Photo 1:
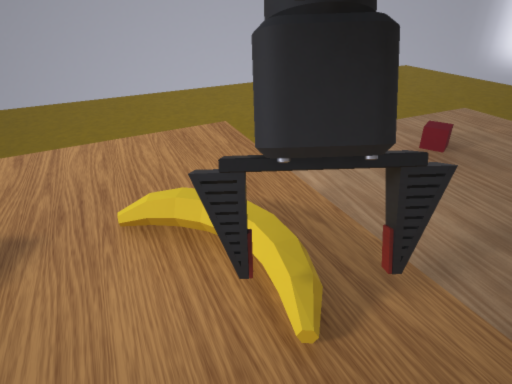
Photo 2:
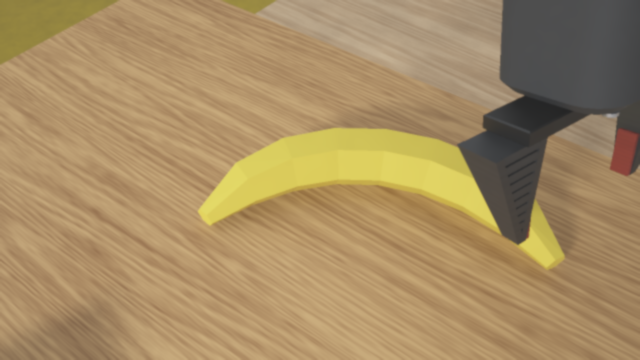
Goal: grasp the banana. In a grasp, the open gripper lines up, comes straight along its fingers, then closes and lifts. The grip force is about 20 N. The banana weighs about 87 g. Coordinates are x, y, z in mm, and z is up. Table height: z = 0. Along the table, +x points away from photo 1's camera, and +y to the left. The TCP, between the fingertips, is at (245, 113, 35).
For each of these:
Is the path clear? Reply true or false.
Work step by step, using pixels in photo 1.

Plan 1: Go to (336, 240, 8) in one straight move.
Path of the gripper's tip: (318, 272) to (128, 219)
Height above the table: 35 mm to 8 mm
After 51 mm, a finger hits the banana at (294, 245).
Answer: false
